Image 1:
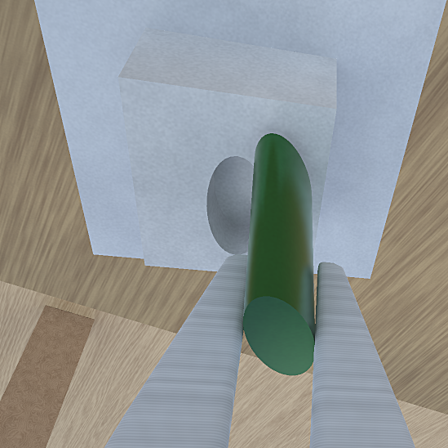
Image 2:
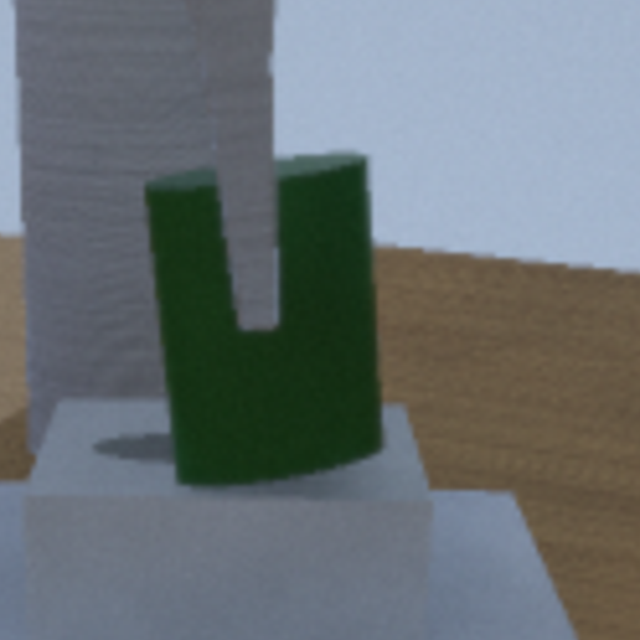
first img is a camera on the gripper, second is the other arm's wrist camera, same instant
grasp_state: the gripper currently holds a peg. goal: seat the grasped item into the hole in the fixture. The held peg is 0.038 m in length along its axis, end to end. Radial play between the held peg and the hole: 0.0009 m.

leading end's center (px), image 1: (284, 183)
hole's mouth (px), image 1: (236, 209)
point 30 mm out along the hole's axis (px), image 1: (216, 315)
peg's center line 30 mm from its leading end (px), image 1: (281, 301)
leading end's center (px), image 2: (281, 462)
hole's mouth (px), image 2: (202, 448)
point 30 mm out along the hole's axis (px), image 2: (204, 227)
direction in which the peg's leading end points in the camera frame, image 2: [0.07, 0.92, 0.39]
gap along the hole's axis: 1.7 mm
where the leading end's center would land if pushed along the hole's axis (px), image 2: (281, 475)
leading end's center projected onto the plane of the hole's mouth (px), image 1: (284, 178)

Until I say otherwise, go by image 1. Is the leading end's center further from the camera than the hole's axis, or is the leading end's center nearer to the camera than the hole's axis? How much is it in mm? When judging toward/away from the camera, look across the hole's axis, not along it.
nearer, 11.1 mm

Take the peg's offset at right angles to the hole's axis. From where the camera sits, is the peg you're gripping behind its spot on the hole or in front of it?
In front

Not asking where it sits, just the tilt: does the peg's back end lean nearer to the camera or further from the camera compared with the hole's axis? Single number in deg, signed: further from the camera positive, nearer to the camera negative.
+5.7

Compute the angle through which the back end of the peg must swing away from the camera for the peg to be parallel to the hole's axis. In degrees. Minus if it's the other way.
-5.7

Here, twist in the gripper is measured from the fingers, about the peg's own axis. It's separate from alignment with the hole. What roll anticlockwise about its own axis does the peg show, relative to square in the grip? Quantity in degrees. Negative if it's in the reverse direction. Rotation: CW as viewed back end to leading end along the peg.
+14.8

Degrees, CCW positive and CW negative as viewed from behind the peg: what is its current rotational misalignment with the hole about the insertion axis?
15.0°

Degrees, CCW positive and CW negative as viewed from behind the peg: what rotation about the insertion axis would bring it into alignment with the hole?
-15.0°

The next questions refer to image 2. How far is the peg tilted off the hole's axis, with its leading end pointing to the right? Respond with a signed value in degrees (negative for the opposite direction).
+5.9

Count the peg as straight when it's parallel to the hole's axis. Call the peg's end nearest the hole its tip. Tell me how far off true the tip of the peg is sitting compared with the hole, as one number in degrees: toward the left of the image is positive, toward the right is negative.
-5.9°
